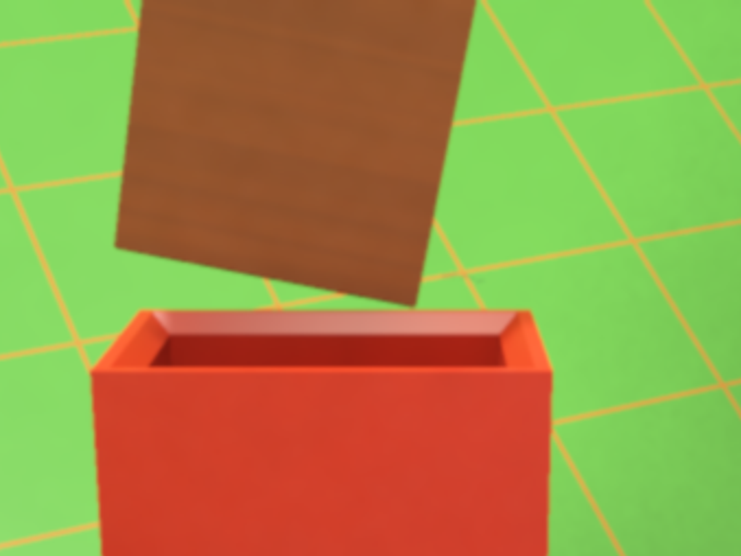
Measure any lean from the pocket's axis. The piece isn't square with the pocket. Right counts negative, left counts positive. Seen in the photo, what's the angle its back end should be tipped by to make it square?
10°
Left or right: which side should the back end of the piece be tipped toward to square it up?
Left
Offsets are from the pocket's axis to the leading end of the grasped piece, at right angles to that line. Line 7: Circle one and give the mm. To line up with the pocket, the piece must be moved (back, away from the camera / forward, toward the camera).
Forward, toward the camera, 13 mm
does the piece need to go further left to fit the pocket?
no
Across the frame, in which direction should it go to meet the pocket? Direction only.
right
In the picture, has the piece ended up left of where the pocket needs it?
Yes
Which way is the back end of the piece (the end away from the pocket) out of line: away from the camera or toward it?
Toward it
